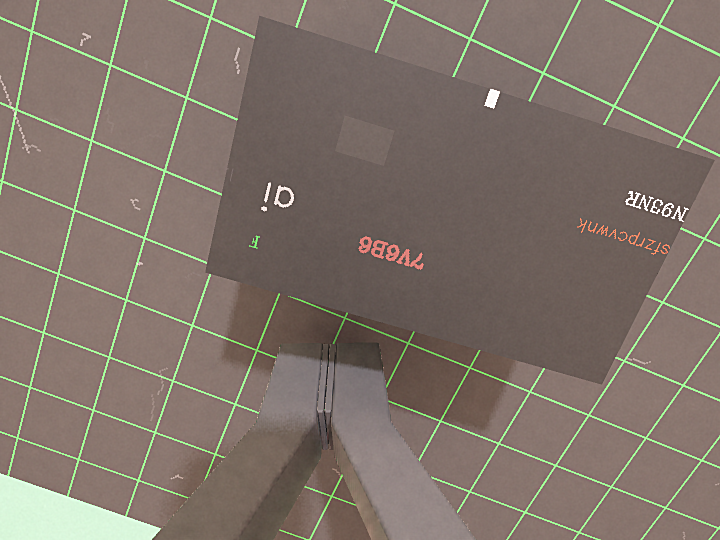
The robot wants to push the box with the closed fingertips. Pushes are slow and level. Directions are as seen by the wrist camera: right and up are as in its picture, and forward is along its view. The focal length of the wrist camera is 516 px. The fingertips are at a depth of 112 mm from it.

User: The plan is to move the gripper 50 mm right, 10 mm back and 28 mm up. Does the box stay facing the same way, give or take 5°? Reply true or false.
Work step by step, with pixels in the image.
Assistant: The push goes from [331, 363] to [584, 232].
In the image, it goes mostly right.
The center of mass is at [434, 198]. Projected to the push's height, it's at [429, 189].
The push's line passes below the center of mass.
Pushing right, below the center of mass, turns it counterclockwise.
Answer: false
